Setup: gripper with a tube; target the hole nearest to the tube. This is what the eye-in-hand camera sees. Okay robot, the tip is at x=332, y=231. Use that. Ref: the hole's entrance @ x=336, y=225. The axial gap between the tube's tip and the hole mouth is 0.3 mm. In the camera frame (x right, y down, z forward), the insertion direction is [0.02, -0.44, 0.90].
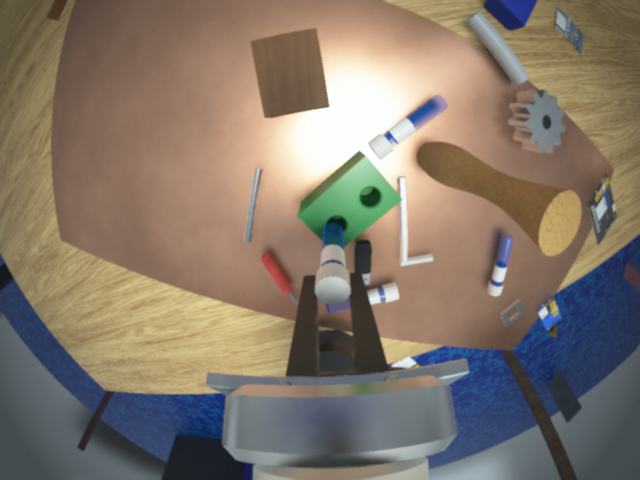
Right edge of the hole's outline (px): x=346, y=224
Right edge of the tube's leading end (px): x=341, y=230
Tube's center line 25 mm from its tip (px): x=332, y=249
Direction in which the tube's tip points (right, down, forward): [0.05, -0.44, 0.90]
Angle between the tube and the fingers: 21.4 degrees
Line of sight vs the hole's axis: 23.3 degrees
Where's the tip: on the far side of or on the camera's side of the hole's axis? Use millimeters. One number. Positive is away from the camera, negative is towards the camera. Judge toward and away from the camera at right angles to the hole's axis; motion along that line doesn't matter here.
3
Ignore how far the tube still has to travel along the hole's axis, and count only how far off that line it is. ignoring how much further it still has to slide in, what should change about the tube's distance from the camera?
make it closer
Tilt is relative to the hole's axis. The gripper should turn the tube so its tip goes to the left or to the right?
So the tip goes to the left.
